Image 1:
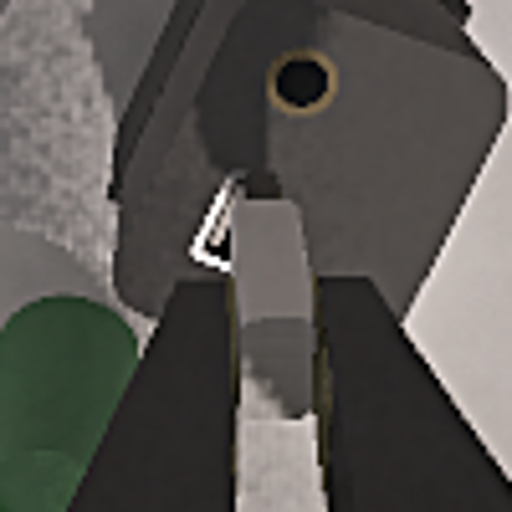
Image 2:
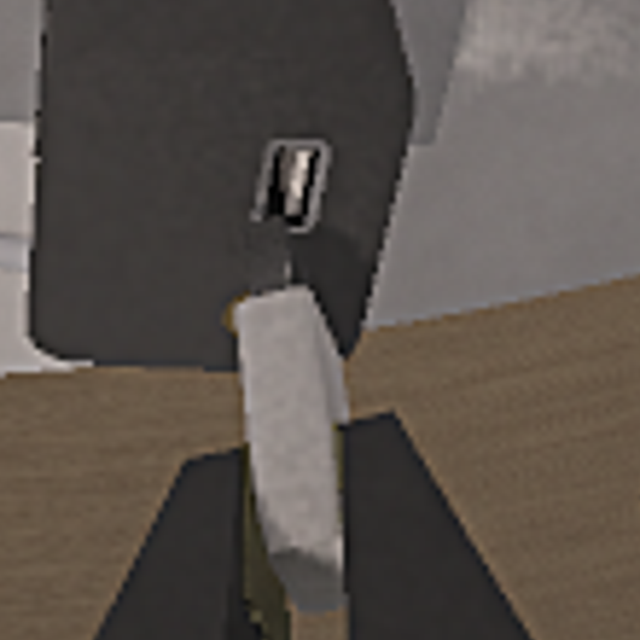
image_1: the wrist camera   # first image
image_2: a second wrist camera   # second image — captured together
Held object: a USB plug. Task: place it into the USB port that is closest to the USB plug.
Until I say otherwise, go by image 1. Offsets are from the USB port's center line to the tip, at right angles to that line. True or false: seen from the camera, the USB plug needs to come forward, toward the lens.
False

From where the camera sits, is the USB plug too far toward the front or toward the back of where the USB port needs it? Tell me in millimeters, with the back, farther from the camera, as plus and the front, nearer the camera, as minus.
-3.2 mm

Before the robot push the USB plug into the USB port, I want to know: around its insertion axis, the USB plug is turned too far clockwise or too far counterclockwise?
Too far counterclockwise

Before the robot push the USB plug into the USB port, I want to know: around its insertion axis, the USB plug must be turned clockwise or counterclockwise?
Clockwise

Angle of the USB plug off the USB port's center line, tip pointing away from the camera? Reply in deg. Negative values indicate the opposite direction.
0
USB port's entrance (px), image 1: [234, 220]
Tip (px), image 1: [260, 213]
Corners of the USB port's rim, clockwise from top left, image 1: [236, 176], [270, 188], [232, 263], [198, 251]
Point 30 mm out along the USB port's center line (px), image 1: [243, 315]
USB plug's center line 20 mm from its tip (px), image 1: [267, 275]
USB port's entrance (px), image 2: [290, 187]
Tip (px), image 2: [277, 253]
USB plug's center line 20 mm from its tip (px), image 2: [295, 388]
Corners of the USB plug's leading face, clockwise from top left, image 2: [241, 223], [282, 212], [311, 282], [272, 292]
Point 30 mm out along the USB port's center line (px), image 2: [317, 389]
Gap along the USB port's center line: 6.3 mm
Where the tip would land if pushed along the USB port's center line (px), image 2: [272, 215]
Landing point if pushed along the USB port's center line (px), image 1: [257, 196]

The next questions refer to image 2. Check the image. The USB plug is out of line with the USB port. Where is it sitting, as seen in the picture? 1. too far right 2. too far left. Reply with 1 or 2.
2
